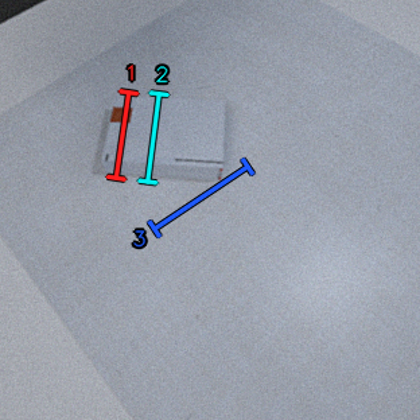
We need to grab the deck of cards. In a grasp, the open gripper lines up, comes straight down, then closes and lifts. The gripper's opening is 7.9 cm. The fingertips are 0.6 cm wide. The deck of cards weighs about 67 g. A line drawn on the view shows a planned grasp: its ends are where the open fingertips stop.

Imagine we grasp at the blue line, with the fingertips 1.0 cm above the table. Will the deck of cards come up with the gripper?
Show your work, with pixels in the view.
Open fingertips: (154, 229) and (247, 166)
Way in: clear.
Between the pads: nothing. They close 0.4 cm to the side of it.
Answer: No.
